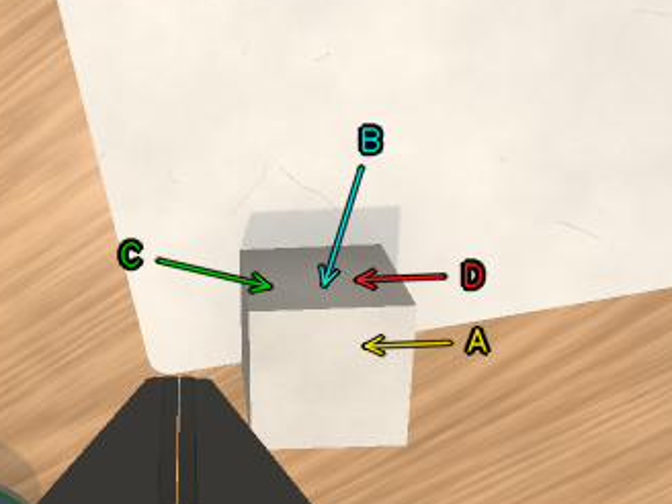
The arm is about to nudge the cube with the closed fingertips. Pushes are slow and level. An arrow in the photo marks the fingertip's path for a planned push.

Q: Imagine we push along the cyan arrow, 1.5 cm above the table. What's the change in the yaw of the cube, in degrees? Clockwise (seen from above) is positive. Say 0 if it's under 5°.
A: 0
